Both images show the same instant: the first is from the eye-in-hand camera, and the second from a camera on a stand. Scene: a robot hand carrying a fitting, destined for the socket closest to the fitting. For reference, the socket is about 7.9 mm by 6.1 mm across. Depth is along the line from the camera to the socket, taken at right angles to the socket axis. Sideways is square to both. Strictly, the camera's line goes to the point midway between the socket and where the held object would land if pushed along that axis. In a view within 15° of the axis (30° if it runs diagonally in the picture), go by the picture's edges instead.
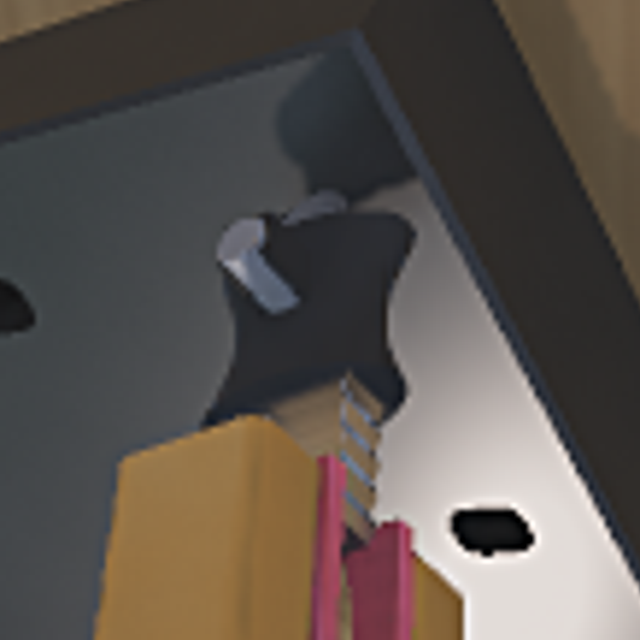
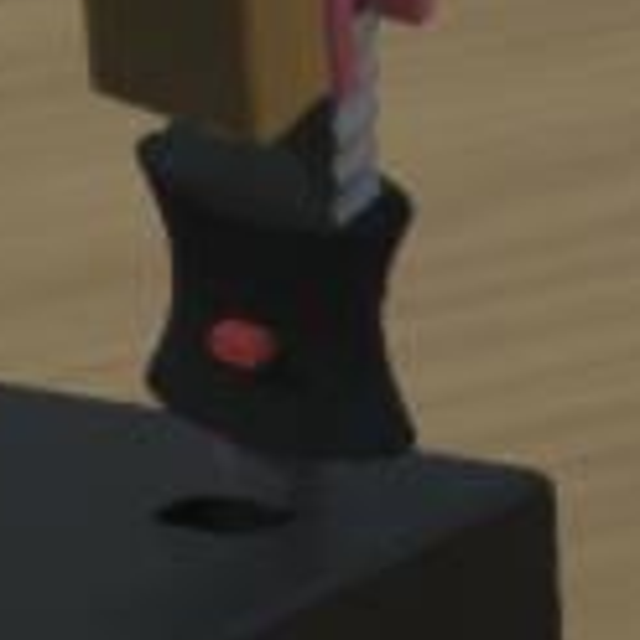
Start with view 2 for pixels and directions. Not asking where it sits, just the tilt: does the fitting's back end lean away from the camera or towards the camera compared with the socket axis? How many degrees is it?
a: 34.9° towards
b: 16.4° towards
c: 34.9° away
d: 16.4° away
b

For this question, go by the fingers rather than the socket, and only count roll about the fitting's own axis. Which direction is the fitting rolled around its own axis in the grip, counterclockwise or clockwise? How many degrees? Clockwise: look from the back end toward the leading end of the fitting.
0.0°

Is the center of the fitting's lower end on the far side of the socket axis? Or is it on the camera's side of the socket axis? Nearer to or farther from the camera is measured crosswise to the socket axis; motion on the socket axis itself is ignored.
Far side

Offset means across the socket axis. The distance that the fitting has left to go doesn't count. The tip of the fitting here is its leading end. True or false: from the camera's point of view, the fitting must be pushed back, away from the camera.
False

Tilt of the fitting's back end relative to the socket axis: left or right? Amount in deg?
Right, 1.9°

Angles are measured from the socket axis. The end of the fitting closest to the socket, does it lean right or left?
It leans left.

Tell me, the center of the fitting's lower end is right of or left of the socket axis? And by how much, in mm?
Right, 3.4 mm

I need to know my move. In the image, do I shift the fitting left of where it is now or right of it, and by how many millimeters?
Left of it, 3.4 mm

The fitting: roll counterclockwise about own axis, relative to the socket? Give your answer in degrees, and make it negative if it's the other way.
3.3
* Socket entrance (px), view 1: (320, 237)
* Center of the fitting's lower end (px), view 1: (322, 208)
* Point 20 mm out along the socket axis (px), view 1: (227, 400)
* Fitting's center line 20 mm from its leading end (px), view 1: (302, 401)
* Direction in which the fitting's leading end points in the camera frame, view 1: [0.01, -0.62, 0.78]
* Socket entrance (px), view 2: (224, 514)
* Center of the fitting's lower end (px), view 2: (283, 494)
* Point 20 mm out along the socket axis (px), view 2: (199, 177)
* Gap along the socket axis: 0.7 mm
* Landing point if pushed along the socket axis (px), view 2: (283, 505)
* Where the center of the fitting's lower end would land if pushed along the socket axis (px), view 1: (325, 203)

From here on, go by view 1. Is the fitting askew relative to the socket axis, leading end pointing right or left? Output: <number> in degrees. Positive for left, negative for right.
16.5

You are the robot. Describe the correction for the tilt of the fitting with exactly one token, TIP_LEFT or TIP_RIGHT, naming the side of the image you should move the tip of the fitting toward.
TIP_RIGHT
